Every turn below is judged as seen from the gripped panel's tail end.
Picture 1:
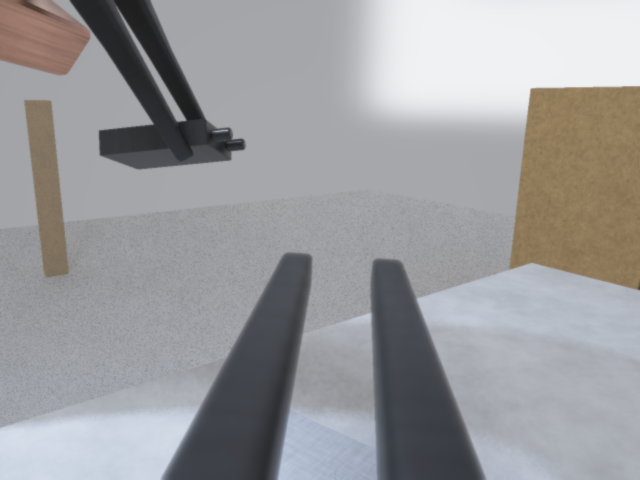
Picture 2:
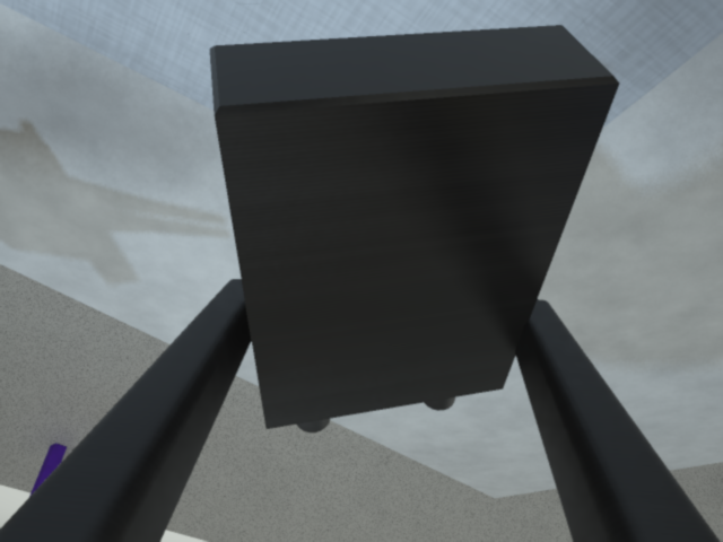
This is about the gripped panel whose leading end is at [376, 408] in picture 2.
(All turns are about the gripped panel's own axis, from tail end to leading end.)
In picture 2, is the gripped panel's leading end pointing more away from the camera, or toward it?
Away
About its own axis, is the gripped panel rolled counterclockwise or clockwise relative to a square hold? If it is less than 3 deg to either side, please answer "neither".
Counterclockwise
